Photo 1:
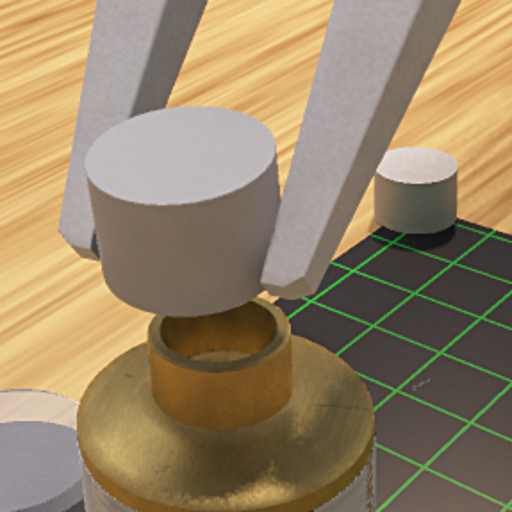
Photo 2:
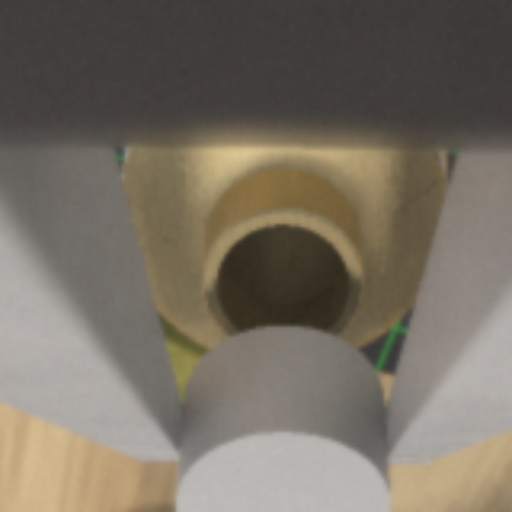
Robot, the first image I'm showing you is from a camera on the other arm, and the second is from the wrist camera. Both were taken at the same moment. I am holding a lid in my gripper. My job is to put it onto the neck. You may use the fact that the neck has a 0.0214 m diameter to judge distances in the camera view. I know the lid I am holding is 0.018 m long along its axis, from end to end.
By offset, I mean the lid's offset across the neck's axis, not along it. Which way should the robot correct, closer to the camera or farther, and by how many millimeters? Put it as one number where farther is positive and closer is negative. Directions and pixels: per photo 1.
+6.4 mm
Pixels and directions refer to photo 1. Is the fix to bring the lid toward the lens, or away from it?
Away from the lens, 6.4 mm.
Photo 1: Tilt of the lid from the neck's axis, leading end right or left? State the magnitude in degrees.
Right, 2.7°
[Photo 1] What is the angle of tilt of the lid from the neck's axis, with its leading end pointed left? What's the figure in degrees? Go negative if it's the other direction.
-2.7
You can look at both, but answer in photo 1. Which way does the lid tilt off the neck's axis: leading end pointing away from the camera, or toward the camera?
Away
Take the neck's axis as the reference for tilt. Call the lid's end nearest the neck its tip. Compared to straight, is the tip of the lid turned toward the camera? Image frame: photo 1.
No
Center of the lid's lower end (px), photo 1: (193, 260)
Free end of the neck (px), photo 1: (218, 327)
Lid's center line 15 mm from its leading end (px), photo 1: (181, 169)
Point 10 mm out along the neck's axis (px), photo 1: (214, 269)
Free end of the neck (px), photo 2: (283, 287)
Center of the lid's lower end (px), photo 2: (284, 405)
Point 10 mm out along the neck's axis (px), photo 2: (282, 333)
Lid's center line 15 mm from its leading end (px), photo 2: (283, 494)
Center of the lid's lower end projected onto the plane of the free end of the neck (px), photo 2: (284, 334)
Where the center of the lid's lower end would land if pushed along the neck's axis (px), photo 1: (199, 353)
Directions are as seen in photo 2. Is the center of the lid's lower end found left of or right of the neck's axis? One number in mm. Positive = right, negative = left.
0.2
